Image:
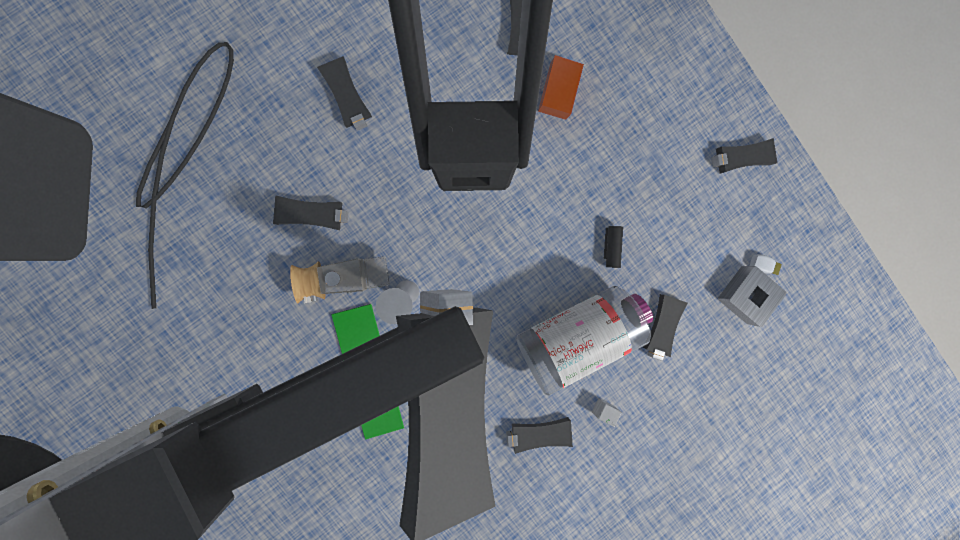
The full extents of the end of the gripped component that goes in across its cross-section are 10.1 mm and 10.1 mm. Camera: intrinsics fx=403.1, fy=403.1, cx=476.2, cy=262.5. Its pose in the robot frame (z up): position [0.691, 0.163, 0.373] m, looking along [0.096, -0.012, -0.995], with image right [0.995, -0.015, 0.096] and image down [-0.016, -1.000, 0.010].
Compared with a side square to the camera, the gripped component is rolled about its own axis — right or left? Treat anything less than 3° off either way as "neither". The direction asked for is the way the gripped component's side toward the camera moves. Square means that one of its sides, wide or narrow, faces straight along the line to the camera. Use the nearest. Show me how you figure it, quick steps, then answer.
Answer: Across its tip, its midline runs from [429, 292] to [461, 290]
Square to the camera, that would run from [427, 291] to [464, 291]
So it's rolled about 31° right
=> Right
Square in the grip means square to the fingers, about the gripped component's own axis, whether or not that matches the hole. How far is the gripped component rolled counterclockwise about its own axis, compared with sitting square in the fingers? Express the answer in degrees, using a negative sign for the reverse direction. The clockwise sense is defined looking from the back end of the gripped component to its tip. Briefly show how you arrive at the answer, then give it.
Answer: Across its tip, its midline runs from [429, 292] to [461, 290]
Square in the fingers, that would run from [427, 291] to [463, 291]
So it's rolled about 29° clockwise
=> -29
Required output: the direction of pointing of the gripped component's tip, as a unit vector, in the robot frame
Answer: [0.00, 1.00, 0.01]
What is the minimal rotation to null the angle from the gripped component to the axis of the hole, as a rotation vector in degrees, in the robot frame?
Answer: [-3, 0, 0]
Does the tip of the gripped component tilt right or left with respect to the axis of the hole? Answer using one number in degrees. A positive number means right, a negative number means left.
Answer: 0
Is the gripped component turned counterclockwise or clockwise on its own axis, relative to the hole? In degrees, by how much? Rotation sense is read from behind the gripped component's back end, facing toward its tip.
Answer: 35° clockwise
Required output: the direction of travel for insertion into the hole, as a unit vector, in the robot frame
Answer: [0.00, 1.00, -0.03]
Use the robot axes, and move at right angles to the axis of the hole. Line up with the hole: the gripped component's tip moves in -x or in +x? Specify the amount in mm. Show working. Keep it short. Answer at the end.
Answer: Move right ≈ 7.1 mm, along [1.00, 0.00, 0.05]
Move away from the camera ≈ -0.2 mm, along [0.05, -0.03, -1.00]
x: 7.1 × 1.0 + -0.2 × 0.05 = 7.1 mm
=> 7.1 mm +x
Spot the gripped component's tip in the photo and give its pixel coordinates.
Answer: [445, 291]
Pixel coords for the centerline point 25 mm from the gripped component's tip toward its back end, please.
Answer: [447, 384]
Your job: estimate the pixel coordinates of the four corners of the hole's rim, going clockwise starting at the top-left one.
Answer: [450, 177], [491, 176], [489, 185], [452, 186]
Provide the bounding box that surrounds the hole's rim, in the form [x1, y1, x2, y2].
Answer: [450, 176, 491, 186]
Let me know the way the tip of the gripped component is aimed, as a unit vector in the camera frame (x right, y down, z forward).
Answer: [-0.01, -1.00, -0.02]
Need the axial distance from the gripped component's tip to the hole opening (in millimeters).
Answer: 29.1
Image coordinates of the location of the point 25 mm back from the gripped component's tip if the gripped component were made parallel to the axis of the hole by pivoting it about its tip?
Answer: [447, 386]
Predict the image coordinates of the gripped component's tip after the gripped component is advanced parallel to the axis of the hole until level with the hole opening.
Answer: [444, 182]
